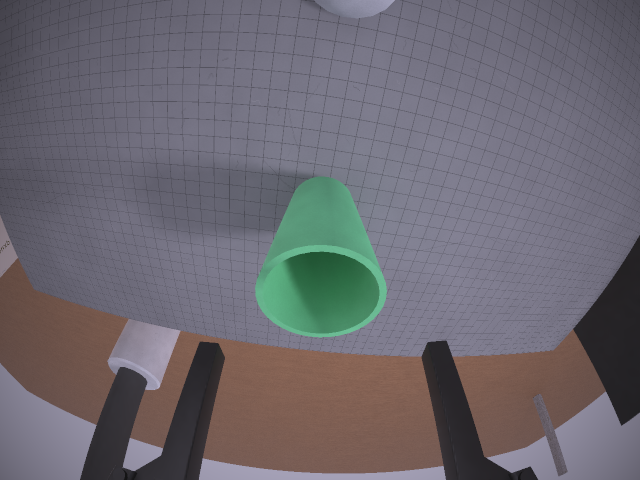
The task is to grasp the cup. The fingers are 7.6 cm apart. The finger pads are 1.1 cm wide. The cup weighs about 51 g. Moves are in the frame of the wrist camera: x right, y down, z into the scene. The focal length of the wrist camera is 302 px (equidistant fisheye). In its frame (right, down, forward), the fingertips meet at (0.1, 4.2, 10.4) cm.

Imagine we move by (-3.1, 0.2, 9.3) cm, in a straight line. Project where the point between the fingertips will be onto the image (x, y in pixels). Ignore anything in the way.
(275, 305)

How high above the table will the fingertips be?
5.8 cm

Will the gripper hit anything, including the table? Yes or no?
Yes

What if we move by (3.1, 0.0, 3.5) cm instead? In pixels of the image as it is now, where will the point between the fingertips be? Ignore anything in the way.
(386, 326)

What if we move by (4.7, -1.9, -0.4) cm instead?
(453, 302)
